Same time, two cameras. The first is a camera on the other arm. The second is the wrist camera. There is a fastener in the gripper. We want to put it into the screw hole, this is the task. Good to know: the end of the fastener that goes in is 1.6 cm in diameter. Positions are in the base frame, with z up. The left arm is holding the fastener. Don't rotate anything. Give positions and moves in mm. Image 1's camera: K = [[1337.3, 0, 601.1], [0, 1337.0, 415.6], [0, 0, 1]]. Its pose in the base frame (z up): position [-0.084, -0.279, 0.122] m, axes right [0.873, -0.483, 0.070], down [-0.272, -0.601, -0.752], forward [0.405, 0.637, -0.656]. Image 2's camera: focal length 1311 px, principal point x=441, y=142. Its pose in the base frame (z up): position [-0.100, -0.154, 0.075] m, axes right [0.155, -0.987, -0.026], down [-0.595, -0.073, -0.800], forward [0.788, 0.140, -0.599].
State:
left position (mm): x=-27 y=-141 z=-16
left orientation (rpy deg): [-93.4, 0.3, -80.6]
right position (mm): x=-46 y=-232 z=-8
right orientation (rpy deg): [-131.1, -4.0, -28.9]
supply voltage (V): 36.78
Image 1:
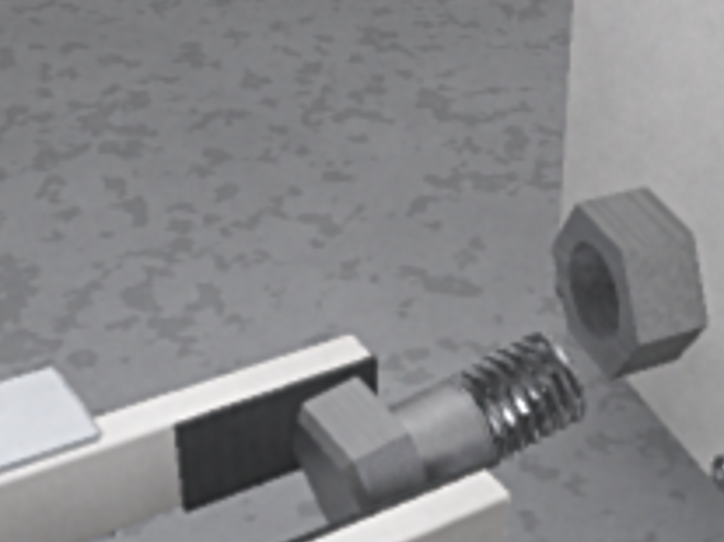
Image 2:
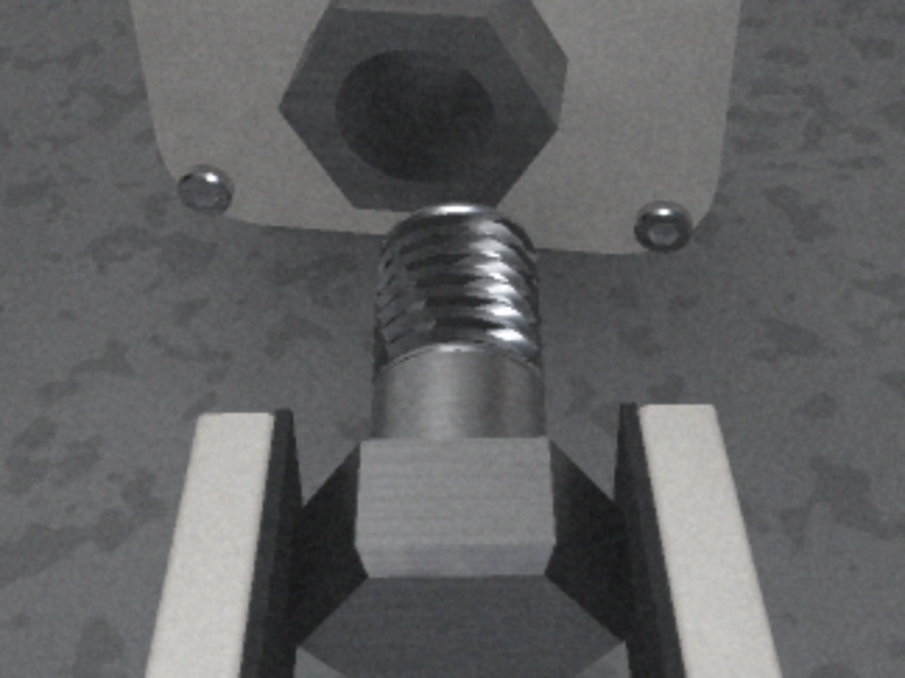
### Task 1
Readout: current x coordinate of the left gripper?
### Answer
-27 mm
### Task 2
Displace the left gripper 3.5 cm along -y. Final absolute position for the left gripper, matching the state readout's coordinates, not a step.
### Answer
x=-27 y=-176 z=-16
